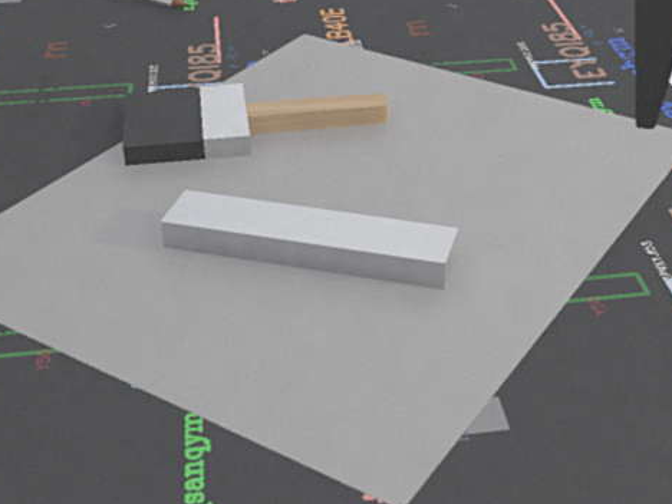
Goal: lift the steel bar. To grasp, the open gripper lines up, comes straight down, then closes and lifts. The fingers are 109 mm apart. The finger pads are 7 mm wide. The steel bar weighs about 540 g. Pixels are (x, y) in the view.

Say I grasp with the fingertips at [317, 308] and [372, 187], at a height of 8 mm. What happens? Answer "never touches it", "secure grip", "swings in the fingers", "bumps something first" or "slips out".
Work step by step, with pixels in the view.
Way in: clear.
The fingers overlap it by 8 mm from their tips.
Width at the pads: 30 mm
Once gripped, the pads press on it head-on.
Weight: about 540 g
Center of mass: [309, 237], 19 mm horizontally from the middle of where it's gripped
The pads can hold that.
Answer: secure grip
